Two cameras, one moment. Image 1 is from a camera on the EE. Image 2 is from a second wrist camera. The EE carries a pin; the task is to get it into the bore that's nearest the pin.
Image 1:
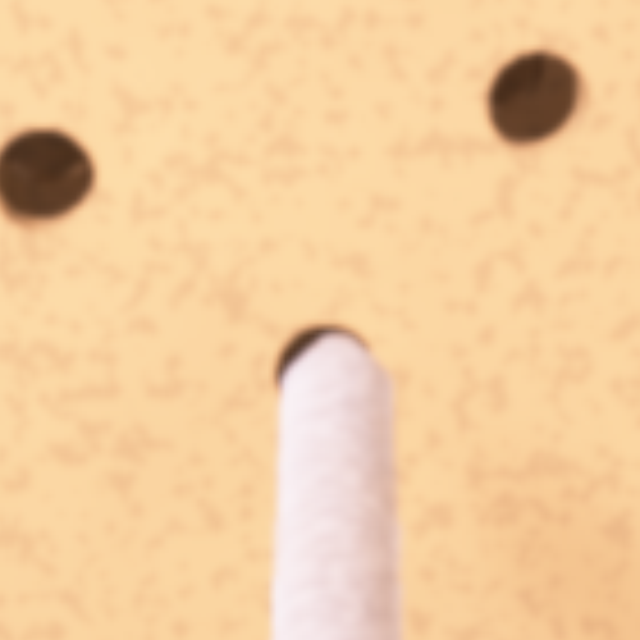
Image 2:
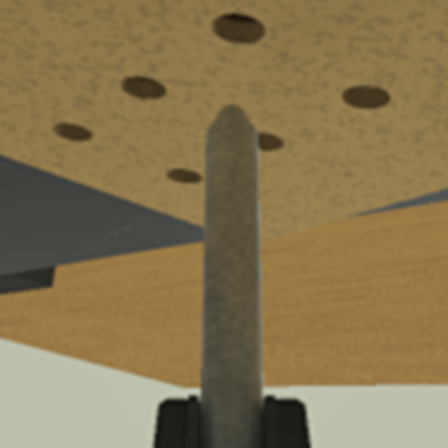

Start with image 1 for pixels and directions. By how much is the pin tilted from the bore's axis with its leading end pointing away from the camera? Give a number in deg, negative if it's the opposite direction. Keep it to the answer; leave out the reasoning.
-13
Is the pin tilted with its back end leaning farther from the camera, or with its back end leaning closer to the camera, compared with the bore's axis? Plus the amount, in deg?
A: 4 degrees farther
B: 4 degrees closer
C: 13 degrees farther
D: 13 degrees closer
C
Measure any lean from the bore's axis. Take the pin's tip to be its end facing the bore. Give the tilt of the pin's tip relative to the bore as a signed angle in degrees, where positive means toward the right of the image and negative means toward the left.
+11°
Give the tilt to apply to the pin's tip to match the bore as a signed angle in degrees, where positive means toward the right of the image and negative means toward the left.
-11°
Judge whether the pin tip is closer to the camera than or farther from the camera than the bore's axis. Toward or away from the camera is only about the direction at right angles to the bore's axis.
Closer
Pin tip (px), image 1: (338, 356)
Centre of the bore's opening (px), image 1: (325, 373)
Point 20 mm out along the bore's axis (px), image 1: (357, 461)
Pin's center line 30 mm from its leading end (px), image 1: (338, 624)
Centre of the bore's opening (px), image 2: (238, 29)
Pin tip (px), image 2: (231, 113)
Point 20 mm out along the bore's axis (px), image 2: (222, 152)
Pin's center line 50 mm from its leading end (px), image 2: (231, 419)
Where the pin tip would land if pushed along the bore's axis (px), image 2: (240, 47)
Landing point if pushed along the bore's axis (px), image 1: (321, 313)
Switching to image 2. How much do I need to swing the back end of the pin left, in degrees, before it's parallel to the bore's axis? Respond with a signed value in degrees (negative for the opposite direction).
5
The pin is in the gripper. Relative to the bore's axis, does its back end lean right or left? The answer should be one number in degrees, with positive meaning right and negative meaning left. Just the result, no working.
5
